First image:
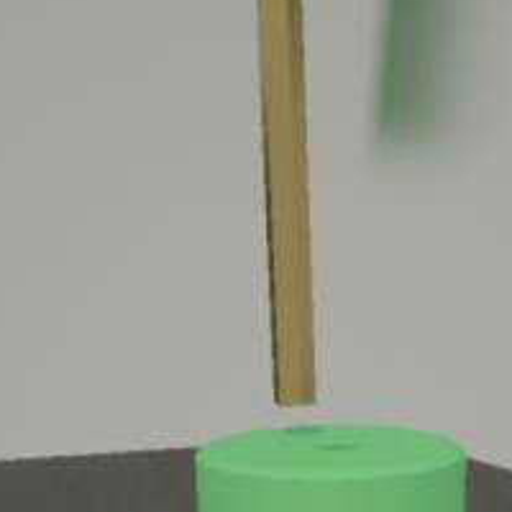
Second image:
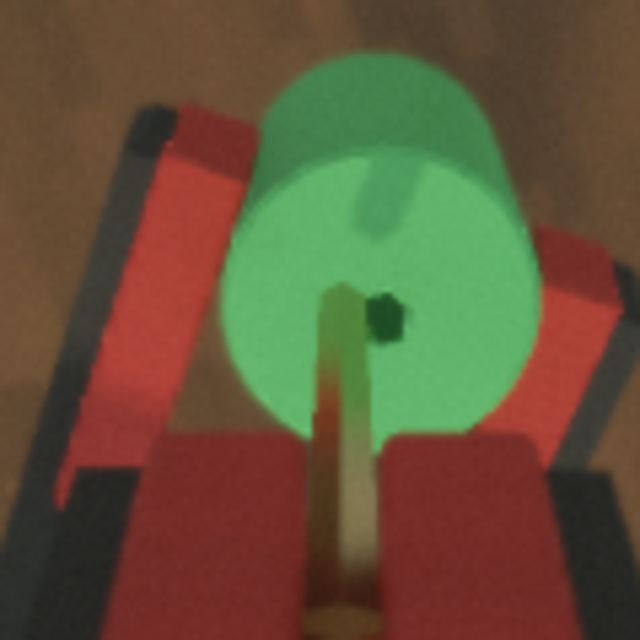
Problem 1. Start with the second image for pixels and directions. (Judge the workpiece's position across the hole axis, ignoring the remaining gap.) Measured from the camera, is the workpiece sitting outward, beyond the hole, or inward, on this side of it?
Inward
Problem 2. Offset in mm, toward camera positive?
2.6 mm
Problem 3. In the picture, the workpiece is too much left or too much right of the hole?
Too much left
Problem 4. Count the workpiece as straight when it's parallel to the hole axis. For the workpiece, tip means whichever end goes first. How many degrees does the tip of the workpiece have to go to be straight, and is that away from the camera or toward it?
3°, toward the camera
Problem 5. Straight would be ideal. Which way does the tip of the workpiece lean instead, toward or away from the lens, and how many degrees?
Away from the lens, 3°
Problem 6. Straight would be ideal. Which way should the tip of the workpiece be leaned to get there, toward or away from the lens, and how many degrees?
Toward the lens, 3°
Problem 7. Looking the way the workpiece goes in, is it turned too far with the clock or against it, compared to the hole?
Against it
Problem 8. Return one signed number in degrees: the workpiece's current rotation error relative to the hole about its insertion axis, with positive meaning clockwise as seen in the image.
-14
